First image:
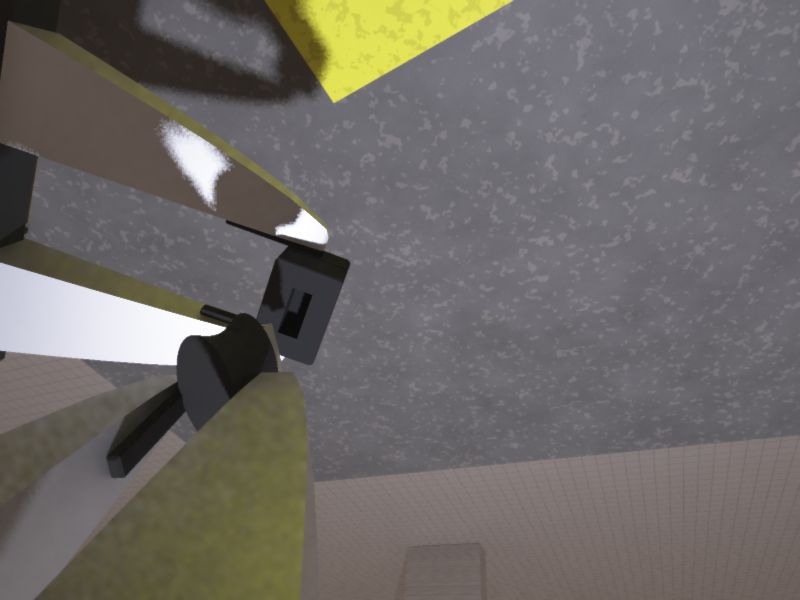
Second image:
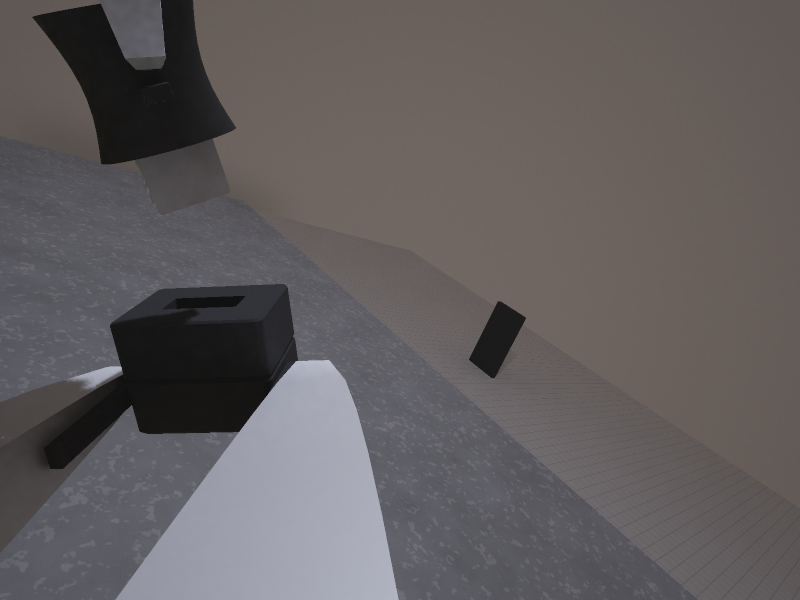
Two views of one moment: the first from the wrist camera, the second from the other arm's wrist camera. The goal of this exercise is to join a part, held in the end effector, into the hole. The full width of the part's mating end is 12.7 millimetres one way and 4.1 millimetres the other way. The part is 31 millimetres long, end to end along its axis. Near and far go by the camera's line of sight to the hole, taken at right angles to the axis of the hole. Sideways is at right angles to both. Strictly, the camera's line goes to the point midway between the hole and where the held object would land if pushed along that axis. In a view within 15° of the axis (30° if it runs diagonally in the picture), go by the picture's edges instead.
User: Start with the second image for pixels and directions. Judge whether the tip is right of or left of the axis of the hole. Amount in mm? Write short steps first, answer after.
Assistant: Tip at x=194, y=201, hole at x=204, y=302
Gap along the axis ≈ 19.8 mm
Pushed straight in, it lands at x=214, y=304
Its miss has a component of 9.1 px right
Scale that way ≈ 5.51 px/mm
Offset = 9.1 / 5.51 = 1.7 mm
Answer: Right, 1.7 mm

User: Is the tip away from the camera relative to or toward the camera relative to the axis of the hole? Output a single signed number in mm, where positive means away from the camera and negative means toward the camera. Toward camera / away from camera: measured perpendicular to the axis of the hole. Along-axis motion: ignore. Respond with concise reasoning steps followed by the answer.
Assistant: The second image: tip at x=194, y=201, hole at x=204, y=302
The first image: tip at x=270, y=348, hole at x=294, y=313
Let g be the gap along the axis, d the offset away from the second image's camera, and s the offset to the right in the second image
s ≈ 1.7 mm
In the second image it looks 18.0 mm out along the axis: 0.95 g + 0.31 d = 18.0
In the first image it looks -1.0 mm across the axis (right is positive): 0.82 d + 0.57 s = -1.0
Solving: g = 19.7 mm, d = -2.4 mm
Answer: -2.4

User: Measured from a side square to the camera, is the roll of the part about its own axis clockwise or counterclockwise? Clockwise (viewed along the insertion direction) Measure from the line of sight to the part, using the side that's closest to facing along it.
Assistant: Counterclockwise

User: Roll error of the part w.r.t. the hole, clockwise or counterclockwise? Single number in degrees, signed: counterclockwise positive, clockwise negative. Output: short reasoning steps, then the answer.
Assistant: Across its tip, its midline runs from x=159, y=212 to x=226, y=190
Matched to the hole, that would run from x=162, y=206 to x=226, y=196
So it's rolled about 34° counterclockwise
Answer: 34

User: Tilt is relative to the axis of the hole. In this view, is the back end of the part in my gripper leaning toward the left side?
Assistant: Yes

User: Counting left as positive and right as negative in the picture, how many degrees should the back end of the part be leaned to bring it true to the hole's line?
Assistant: -10°

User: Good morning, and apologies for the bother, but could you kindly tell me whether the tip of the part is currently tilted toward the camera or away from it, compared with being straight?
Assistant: Away

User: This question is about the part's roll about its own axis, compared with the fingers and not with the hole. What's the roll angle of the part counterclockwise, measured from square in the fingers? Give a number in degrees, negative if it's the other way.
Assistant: 9
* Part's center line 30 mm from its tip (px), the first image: x=209, y=389
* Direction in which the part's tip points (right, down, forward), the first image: [0.14, -0.17, 0.98]
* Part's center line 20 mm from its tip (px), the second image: x=147, y=82
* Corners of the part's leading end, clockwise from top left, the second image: x=157, y=210, x=223, y=188, x=229, y=193, x=161, y=215
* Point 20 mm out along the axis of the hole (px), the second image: x=183, y=199
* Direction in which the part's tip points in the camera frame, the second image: [0.16, 0.84, 0.51]
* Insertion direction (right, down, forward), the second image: [0.06, 0.93, 0.35]
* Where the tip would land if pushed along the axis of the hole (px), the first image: x=287, y=319
